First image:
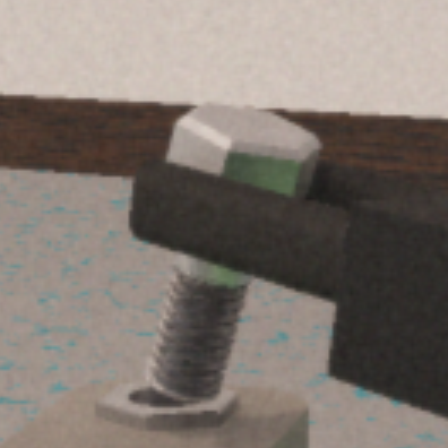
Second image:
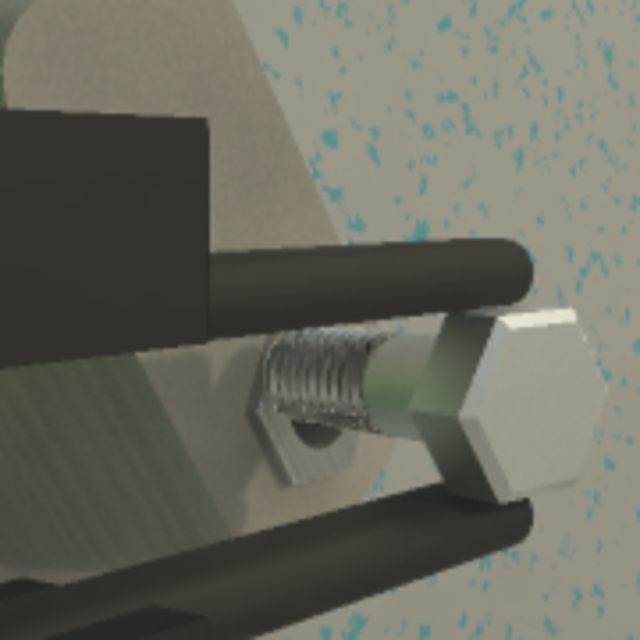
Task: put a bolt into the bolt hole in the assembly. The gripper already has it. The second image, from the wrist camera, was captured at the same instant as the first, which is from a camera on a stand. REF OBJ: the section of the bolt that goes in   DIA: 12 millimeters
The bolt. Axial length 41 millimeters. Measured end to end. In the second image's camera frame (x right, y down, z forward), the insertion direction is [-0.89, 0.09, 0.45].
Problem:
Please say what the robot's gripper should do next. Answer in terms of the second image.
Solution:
Tilt the bolt's back end 6° up in the image and 14° away from the camera, pivoting on its tip. Move the bolt 0.004 m down in the image and 0.008 m away from the camera. Then push it straight in.
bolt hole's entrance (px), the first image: (167, 396)
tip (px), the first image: (182, 385)
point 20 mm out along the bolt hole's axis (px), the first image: (166, 268)
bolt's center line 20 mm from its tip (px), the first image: (214, 262)
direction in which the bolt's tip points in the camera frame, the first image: [-0.17, 0.90, 0.40]
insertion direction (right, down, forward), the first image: [0.05, 0.97, 0.25]
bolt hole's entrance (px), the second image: (319, 400)
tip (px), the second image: (302, 370)
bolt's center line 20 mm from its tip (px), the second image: (410, 385)
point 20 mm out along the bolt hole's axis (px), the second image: (452, 395)
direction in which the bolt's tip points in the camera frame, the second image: [-0.74, 0.00, 0.67]
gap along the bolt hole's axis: 0.004 m
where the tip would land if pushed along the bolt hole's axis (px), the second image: (275, 372)
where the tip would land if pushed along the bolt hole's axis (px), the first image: (182, 412)
